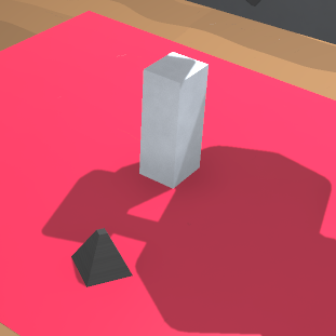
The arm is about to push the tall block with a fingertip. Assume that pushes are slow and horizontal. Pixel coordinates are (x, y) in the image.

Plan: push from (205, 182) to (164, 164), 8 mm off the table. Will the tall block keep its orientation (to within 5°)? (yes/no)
no
